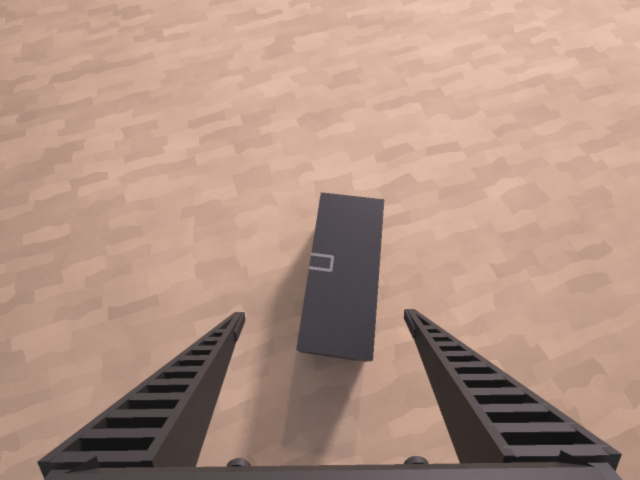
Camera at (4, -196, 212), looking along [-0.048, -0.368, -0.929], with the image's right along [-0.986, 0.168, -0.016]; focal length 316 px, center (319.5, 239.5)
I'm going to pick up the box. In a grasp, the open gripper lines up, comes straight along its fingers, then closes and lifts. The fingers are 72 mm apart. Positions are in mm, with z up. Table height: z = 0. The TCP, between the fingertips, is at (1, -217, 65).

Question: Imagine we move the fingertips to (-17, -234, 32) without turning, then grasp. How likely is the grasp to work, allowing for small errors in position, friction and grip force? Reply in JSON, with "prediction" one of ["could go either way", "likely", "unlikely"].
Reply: {"prediction": "likely"}

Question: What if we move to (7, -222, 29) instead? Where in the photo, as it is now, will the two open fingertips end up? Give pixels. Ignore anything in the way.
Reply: (248, 319) and (375, 317)
